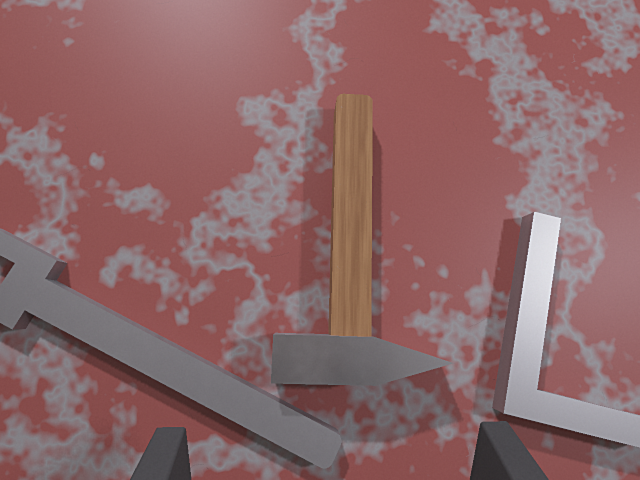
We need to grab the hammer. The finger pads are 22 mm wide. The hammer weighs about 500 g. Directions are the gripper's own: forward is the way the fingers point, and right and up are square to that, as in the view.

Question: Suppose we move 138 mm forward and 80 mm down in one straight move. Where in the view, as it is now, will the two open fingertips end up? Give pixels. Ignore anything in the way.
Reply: [252, 376] and [373, 374]

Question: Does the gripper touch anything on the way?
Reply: Yes

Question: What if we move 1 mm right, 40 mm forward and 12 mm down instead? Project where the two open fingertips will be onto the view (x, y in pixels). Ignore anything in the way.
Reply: [221, 393] and [431, 390]

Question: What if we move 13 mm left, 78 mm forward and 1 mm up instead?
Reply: [202, 312] and [378, 311]
